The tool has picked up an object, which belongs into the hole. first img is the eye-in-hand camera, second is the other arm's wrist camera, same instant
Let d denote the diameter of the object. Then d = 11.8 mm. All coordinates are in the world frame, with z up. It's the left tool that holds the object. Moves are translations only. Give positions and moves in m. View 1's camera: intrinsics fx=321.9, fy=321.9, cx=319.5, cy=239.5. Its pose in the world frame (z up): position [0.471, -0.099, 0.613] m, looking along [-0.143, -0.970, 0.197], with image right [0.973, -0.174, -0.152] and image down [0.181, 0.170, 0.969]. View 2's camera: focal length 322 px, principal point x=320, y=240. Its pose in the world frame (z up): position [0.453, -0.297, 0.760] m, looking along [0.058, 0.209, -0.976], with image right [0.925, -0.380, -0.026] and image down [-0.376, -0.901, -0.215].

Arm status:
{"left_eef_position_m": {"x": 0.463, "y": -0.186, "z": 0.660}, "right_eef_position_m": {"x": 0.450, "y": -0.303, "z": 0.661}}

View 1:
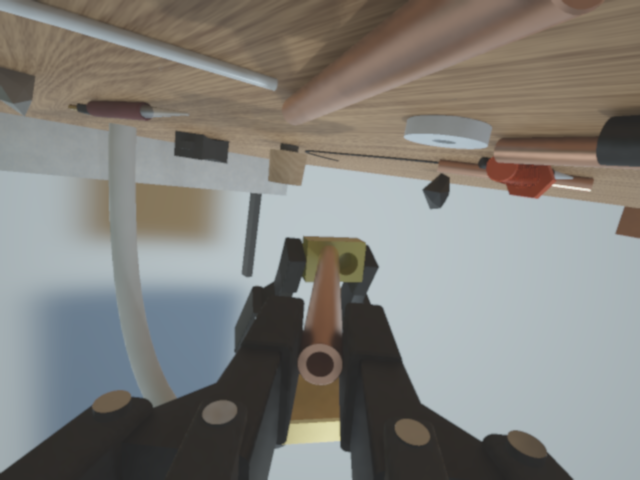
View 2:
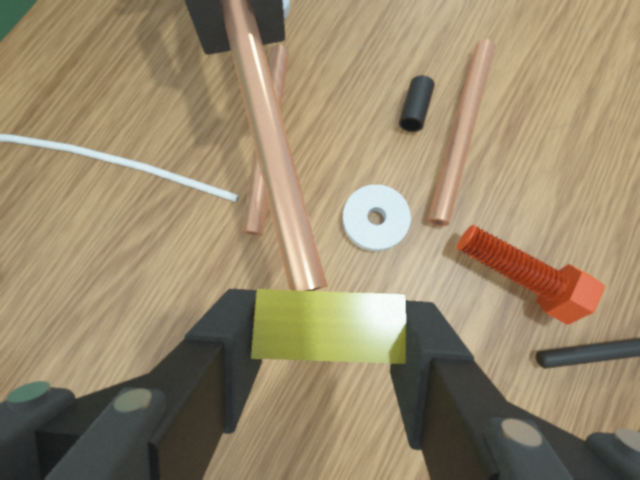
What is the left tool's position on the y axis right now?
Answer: -0.186 m
